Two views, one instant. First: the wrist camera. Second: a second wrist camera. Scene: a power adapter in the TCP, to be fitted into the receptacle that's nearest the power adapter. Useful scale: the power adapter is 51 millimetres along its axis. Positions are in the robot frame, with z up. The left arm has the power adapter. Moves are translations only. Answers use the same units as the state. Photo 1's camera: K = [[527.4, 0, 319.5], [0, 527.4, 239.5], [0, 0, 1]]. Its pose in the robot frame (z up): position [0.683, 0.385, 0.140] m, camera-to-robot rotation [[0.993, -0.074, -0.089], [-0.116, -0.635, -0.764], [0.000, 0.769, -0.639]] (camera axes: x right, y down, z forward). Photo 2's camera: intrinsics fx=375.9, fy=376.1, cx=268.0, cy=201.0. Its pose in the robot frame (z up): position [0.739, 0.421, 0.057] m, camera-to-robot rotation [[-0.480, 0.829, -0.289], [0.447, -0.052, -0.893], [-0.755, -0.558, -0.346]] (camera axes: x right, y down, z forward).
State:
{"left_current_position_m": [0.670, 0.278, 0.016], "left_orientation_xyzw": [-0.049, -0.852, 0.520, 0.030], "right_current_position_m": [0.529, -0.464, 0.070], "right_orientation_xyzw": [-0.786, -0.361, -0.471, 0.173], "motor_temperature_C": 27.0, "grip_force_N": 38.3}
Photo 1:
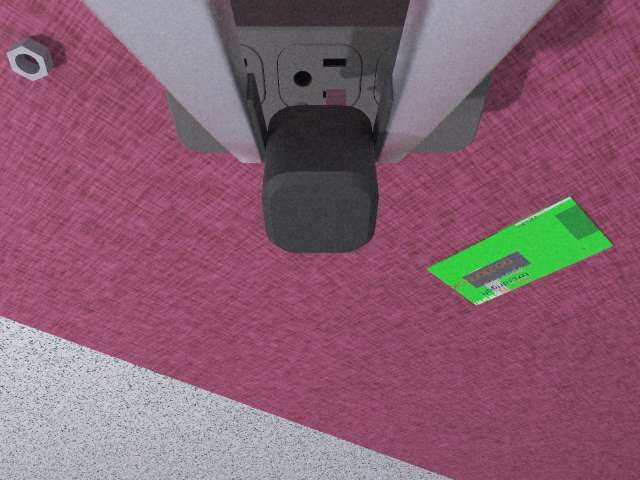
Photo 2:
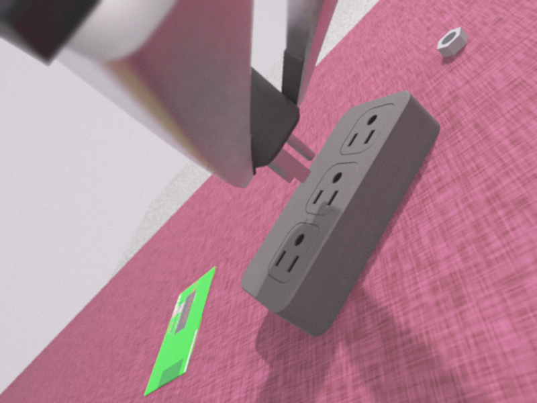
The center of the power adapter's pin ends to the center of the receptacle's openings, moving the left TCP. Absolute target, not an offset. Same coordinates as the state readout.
[0.670, 0.278, 0.001]

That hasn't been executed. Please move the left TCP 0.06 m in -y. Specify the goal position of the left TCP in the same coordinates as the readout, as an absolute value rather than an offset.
[0.670, 0.218, 0.016]
